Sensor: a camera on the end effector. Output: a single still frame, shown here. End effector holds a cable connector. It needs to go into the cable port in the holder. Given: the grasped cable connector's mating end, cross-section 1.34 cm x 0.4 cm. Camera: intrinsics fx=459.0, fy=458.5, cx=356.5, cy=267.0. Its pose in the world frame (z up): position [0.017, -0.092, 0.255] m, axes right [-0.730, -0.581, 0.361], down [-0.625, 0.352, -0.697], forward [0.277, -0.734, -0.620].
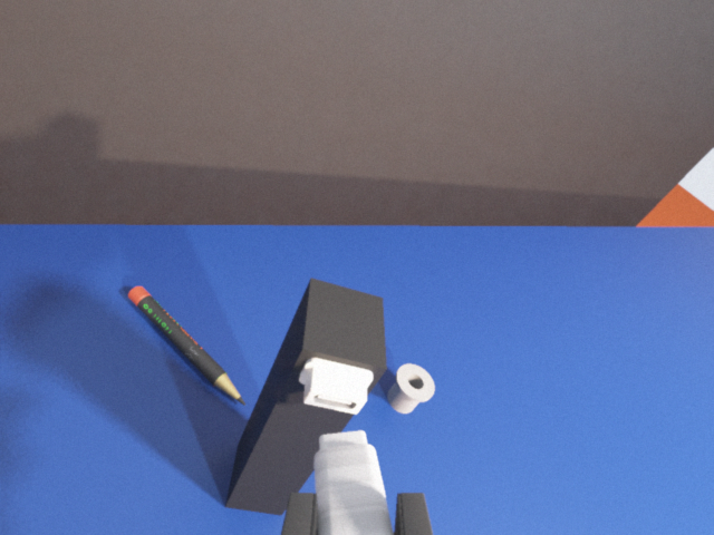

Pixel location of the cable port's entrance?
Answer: [334, 402]
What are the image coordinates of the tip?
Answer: [342, 437]
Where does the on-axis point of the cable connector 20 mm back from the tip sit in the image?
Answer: [349, 494]
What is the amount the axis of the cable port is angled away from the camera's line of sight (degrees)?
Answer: 58
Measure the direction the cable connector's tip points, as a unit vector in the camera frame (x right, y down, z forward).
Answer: [-0.13, -0.37, 0.92]
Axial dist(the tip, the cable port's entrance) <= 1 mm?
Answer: no
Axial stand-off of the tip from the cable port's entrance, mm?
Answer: 11.4 mm
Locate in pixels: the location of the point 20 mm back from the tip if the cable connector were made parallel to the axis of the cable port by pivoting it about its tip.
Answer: [340, 510]
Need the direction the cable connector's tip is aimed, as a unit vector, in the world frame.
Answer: [0.58, -0.73, -0.36]
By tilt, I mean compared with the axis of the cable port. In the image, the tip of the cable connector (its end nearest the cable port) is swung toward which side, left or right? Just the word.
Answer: left
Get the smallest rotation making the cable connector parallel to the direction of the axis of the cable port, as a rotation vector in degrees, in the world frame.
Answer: [-17, -13, 0]
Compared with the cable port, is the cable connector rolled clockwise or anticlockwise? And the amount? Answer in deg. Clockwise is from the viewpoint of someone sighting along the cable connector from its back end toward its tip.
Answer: 21 degrees anticlockwise
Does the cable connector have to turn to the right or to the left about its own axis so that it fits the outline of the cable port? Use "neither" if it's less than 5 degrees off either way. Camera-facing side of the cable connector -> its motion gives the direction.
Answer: right
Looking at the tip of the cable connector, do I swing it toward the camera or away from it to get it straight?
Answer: Toward
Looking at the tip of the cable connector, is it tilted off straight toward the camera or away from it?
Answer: Away
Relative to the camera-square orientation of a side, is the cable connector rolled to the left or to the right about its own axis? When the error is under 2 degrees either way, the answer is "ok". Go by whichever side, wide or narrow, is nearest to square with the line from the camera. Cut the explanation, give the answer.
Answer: right
